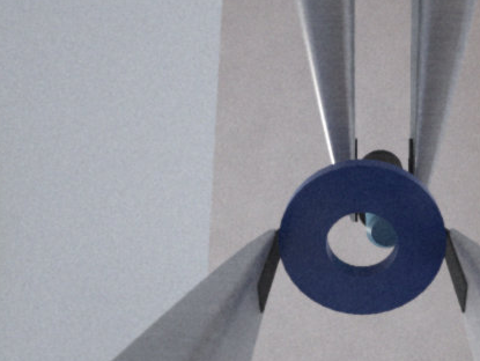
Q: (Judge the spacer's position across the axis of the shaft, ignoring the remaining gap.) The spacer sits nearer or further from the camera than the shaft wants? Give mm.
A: Nearer, 4 mm.

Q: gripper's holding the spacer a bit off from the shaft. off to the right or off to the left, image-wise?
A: to the left

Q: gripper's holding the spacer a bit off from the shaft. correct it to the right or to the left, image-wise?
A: to the right
